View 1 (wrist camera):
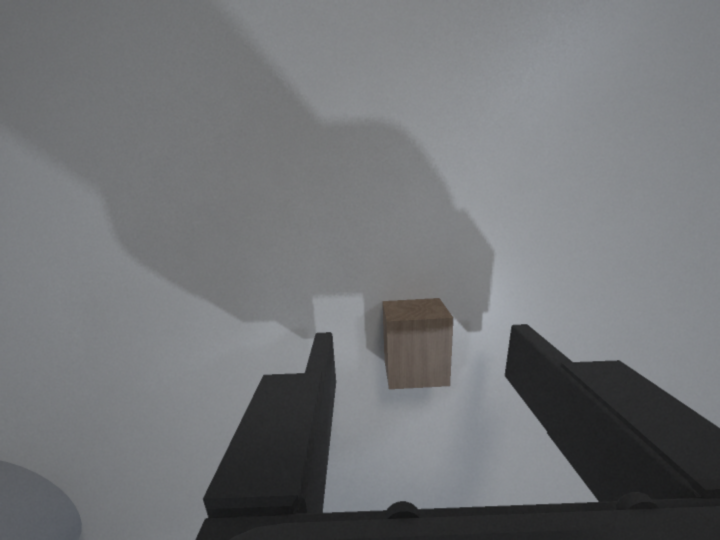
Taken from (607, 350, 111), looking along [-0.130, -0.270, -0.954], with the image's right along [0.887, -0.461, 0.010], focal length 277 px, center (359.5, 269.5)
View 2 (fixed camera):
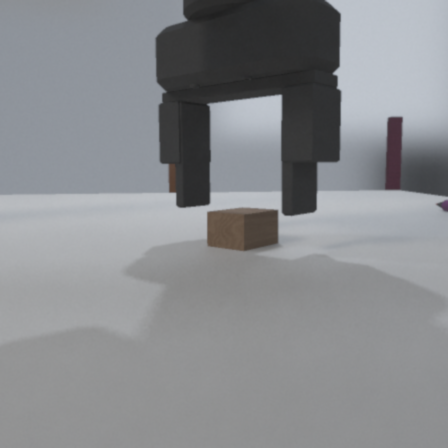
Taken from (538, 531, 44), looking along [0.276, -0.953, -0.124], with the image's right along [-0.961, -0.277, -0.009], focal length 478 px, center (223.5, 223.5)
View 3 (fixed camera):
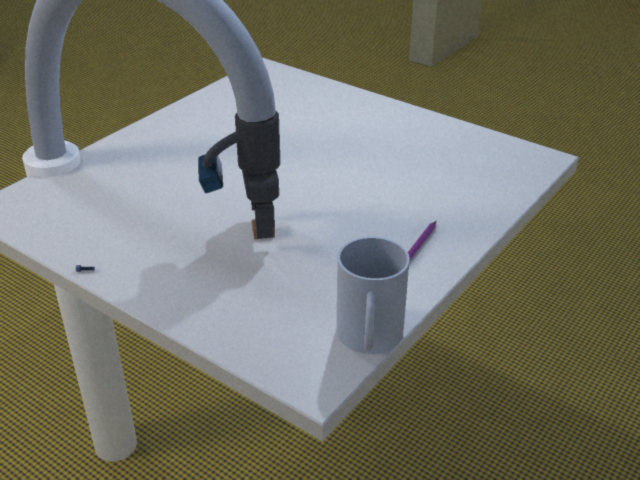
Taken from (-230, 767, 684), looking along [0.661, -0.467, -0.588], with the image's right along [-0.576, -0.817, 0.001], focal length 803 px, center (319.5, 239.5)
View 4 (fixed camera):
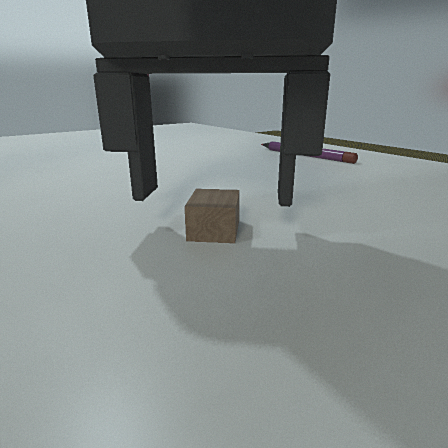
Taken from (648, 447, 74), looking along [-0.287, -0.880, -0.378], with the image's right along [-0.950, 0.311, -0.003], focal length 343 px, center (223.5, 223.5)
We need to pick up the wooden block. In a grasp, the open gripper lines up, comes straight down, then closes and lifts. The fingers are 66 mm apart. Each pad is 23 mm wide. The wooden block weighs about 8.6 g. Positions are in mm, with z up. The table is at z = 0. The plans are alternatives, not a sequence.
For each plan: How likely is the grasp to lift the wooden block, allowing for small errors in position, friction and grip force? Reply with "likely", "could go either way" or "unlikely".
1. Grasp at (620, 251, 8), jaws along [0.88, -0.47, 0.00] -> unlikely
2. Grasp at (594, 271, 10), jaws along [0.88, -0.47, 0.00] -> likely
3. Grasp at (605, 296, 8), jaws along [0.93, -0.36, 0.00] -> likely
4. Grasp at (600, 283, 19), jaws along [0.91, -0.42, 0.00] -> could go either way
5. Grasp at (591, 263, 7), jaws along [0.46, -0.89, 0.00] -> unlikely
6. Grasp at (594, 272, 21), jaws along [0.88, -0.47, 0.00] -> unlikely
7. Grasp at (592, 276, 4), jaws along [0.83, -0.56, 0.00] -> likely
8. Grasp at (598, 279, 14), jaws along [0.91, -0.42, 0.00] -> likely
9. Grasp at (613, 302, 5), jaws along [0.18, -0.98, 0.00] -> unlikely
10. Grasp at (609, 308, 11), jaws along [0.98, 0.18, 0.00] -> unlikely
